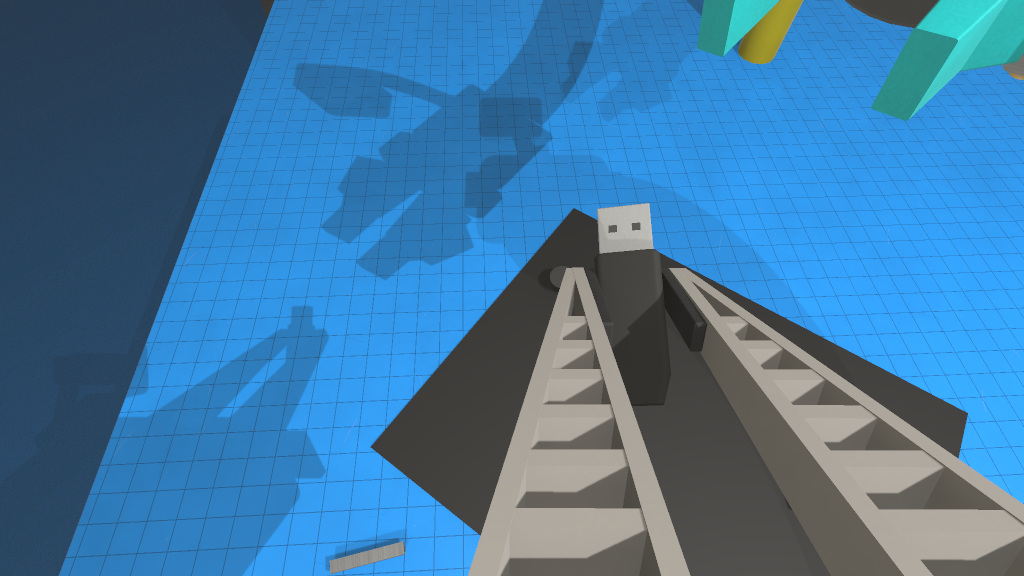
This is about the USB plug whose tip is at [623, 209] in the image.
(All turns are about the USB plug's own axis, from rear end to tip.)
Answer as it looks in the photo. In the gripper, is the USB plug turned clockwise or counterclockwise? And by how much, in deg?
counterclockwise, 14°

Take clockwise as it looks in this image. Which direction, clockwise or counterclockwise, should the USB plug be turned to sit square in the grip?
clockwise

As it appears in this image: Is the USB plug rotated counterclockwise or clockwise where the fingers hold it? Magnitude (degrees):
counterclockwise, 14°

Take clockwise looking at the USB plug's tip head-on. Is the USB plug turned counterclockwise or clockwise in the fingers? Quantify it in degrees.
clockwise, 14°
